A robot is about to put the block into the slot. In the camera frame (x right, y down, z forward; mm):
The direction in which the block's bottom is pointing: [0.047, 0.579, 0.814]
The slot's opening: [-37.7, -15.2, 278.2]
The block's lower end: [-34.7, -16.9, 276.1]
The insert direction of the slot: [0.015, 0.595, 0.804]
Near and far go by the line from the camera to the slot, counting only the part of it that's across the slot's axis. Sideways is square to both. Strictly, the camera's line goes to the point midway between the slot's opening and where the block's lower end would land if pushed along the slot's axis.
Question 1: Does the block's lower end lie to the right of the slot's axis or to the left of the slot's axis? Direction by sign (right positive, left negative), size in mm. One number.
3.0
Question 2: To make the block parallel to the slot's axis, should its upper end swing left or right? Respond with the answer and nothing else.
Right
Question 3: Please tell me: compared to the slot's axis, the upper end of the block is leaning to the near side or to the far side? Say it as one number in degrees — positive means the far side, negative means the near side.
-1
